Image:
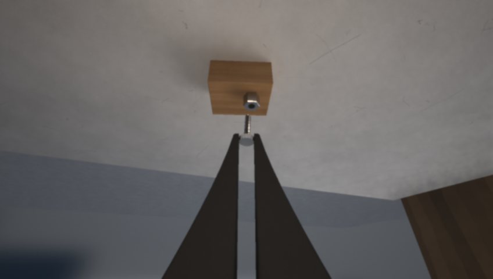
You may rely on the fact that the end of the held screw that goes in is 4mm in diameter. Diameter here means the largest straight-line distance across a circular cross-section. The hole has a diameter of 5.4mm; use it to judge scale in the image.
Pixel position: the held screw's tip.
(248, 116)

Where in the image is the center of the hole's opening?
(251, 106)

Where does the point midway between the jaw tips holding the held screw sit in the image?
(246, 136)

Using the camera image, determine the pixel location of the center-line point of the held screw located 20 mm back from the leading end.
(246, 140)

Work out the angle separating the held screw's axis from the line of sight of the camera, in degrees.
48 deg

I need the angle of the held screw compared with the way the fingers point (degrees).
5 deg

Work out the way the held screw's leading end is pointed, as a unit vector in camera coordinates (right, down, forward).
[0.06, -0.82, 0.58]

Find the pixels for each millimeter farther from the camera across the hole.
0.9

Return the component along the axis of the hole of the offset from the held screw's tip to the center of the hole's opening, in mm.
10.7 mm

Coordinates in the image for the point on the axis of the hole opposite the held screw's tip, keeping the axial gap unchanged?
(251, 118)

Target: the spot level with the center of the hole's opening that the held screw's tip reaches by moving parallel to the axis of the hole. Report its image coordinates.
(248, 104)

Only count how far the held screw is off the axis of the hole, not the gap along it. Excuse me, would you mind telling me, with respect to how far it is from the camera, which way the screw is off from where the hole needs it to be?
Too near the camera

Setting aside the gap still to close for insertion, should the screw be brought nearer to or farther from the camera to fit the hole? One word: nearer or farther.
farther

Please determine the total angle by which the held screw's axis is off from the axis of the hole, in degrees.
5 deg
